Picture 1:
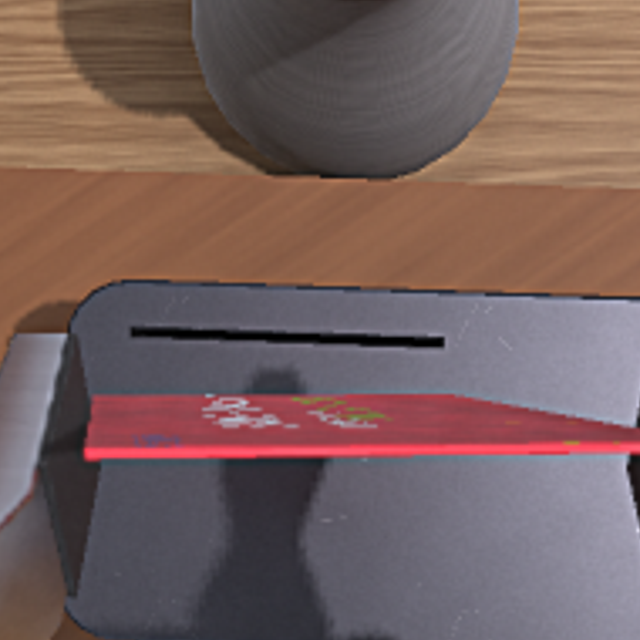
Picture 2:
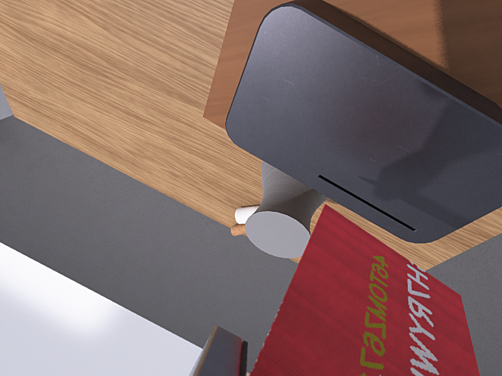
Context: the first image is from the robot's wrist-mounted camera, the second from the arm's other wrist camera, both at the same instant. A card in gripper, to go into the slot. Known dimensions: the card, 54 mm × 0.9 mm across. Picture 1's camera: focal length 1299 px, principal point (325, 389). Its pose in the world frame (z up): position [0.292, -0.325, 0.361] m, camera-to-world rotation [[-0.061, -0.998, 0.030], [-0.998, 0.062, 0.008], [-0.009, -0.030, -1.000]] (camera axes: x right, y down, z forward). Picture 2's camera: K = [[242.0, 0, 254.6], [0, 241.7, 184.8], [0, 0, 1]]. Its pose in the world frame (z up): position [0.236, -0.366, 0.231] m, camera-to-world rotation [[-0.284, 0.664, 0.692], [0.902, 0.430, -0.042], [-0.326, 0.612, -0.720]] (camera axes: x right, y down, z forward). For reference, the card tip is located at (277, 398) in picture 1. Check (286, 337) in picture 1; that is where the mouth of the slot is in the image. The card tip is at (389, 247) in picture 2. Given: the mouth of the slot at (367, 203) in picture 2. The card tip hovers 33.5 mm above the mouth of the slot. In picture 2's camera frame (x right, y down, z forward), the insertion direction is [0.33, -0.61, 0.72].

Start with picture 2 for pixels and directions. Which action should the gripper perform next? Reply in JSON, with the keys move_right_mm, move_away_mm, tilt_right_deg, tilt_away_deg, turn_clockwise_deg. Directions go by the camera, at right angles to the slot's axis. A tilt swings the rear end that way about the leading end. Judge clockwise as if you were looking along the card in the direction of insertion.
{"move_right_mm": -7.3, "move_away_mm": 8.8, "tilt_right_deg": 5, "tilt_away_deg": 10, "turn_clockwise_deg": 2}
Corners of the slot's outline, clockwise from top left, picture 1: (136, 327), (438, 338), (437, 346), (135, 336)
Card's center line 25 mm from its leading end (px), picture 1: (302, 407)
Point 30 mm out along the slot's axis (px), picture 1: (279, 323)
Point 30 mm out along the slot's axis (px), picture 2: (367, 253)
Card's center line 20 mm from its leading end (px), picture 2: (387, 293)
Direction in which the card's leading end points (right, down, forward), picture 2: [0.45, -0.47, 0.76]
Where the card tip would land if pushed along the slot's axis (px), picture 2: (383, 189)
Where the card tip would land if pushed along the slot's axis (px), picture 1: (286, 402)
